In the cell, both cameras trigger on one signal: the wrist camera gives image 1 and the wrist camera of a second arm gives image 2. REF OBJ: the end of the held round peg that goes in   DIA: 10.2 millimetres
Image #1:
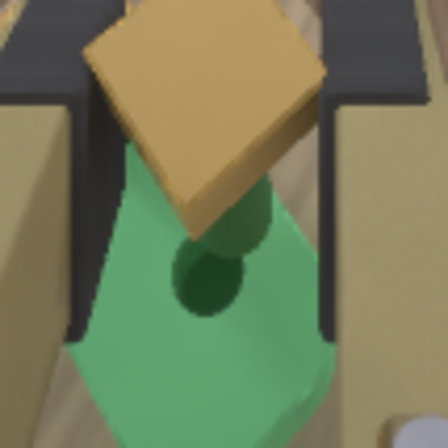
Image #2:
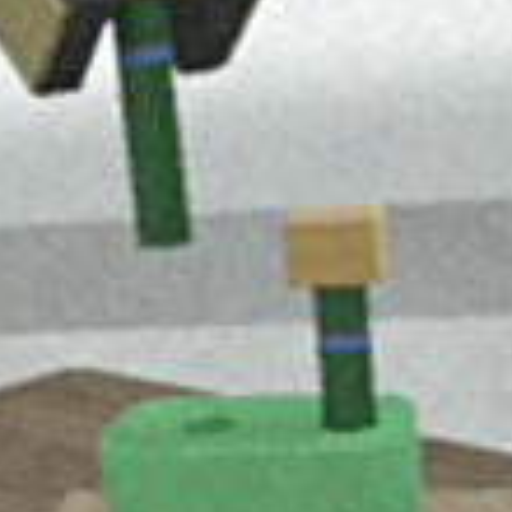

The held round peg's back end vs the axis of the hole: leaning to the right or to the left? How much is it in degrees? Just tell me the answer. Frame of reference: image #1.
right, 1°
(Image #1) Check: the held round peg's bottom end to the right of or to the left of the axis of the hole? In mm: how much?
right, 5.9 mm
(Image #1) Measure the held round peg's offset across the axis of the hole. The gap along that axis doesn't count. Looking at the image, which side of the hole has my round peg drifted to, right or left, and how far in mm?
Right, 5.9 mm
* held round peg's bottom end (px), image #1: [233, 210]
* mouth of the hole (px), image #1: [207, 270]
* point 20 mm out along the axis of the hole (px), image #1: [197, 242]
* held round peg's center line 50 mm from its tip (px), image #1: [211, 88]
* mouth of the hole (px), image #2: [208, 425]
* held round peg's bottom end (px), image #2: [165, 243]
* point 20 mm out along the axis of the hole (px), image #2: [198, 323]
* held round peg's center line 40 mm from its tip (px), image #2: [139, 25]
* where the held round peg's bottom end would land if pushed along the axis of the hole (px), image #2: [184, 433]
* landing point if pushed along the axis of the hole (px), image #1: [247, 266]
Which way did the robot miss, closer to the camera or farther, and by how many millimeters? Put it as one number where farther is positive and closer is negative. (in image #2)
-3.7 mm
